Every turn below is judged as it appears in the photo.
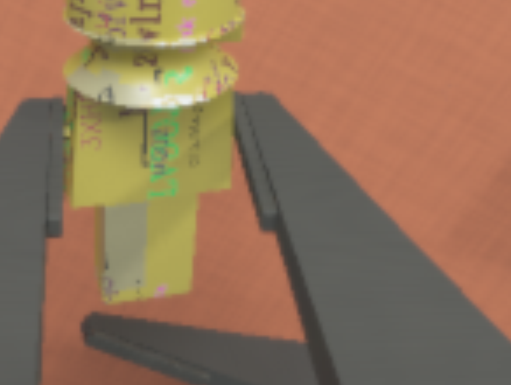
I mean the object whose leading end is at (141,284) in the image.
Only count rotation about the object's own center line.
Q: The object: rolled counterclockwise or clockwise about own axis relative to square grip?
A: counterclockwise
